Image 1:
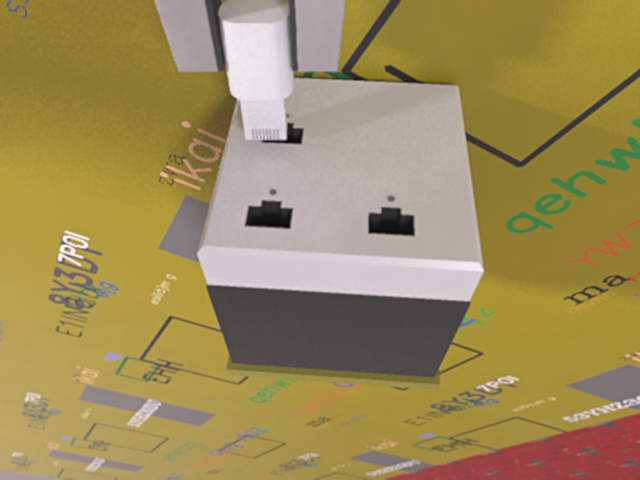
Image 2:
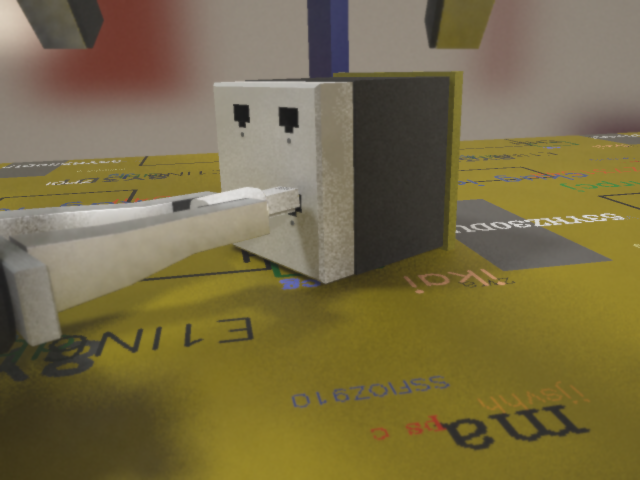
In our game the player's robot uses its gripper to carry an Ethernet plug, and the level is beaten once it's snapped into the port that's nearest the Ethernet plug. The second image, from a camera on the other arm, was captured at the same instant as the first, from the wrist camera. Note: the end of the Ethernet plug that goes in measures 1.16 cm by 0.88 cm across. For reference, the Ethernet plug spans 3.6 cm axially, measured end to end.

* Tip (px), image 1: [266, 132]
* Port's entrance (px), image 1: [282, 135]
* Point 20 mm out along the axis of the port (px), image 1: [278, 78]
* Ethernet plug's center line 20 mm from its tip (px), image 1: [260, 71]
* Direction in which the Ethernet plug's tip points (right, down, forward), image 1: [0.00, 0.62, 0.79]
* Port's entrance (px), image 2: [291, 201]
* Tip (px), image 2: [289, 196]
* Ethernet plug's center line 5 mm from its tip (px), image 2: [279, 198]
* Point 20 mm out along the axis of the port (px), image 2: [247, 210]
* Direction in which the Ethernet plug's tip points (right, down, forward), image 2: [0.76, -0.24, 0.61]
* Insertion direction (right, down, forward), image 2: [0.76, -0.20, 0.62]
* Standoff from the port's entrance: 3.8 mm
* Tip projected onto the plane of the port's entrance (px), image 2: [298, 194]
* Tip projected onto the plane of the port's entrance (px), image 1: [267, 142]
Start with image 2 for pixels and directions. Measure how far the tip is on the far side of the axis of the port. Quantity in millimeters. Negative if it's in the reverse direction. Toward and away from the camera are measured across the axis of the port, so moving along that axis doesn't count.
-4.8
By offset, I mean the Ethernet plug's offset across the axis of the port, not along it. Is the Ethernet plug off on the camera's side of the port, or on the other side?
the camera's side
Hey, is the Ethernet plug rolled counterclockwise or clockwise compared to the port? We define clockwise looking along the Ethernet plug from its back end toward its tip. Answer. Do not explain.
Counterclockwise
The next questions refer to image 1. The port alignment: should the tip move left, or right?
Right
